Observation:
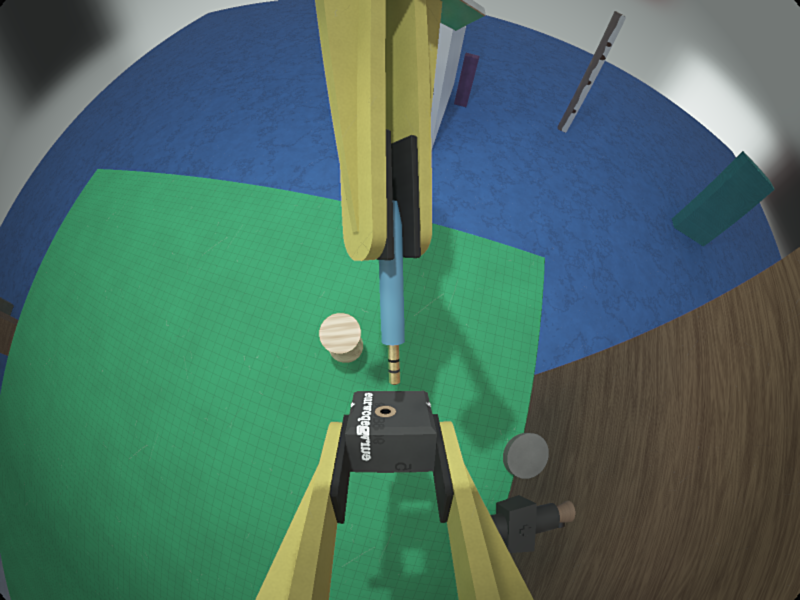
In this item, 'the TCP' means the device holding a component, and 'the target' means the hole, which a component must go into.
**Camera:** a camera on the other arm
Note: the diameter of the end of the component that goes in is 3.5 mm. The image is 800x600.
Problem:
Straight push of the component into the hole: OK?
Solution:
Not yet. Tilt the component's rear end 3° to the near side, pivoting on its leading end. Move the component 3 mm left and 3 mm to the far side. Then slide it straight in.
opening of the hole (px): x=385, y=411
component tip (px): x=394, y=383
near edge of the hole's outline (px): x=385, y=414
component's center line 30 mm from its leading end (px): x=391, y=289
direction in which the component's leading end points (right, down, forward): [0.03, 0.99, 0.17]
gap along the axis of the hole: 13 mm
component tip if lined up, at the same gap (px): x=384, y=379
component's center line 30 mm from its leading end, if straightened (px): x=394, y=290
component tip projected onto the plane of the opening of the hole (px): x=394, y=415
